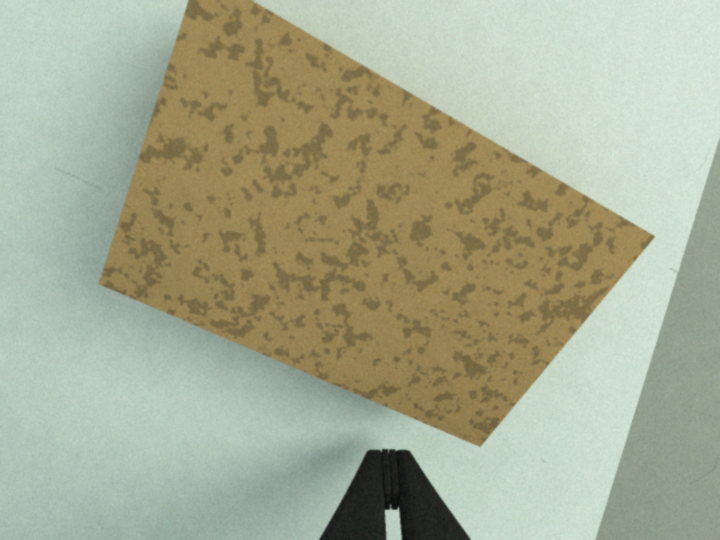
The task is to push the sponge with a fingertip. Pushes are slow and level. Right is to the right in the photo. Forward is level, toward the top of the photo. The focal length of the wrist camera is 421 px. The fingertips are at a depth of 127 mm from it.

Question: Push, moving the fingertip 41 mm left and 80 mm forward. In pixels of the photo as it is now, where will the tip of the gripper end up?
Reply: (217, 195)

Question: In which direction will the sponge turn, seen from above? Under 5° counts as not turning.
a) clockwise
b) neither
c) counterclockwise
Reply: a
